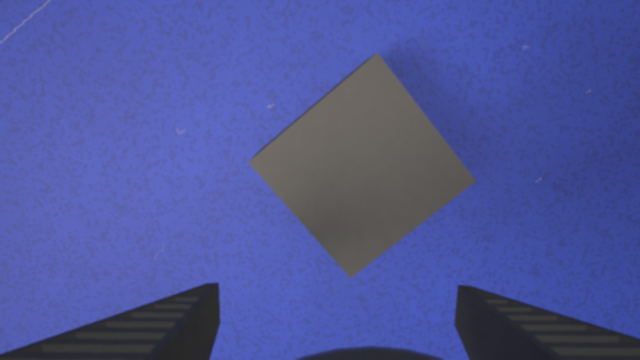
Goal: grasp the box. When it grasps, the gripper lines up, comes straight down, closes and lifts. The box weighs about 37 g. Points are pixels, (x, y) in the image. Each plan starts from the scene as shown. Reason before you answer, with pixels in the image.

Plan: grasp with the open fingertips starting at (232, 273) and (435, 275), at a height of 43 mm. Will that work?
Way in: clear.
Between the pads: nothing. They close 7 mm short of it.
Answer: No.

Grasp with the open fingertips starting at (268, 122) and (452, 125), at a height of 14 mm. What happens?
Way in: a finger hits the box at (262, 150).
Answer: A finger hits the box on the way in.

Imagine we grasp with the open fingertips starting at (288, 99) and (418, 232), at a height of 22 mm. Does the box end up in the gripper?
Way in: clear.
The fingers overlap it by 14 mm from their tips.
Width at the pads: 65 mm
Once gripped, the pads press on it about 5° from head-on.
Weight: about 37 g
Center of mass: (358, 164), 2 mm horizontally from the middle of where it's gripped
The pads can hold that.
Answer: Yes

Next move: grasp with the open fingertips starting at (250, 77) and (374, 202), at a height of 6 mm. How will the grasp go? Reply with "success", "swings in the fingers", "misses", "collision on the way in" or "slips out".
Way in: a finger hits the box at (371, 234).
Answer: collision on the way in

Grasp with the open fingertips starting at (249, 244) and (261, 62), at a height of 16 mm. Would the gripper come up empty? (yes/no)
Way in: clear.
The fingers overlap it by 20 mm from their tips.
They meet a corner or a slope.
That's too steep for friction to hold.
Answer: yes
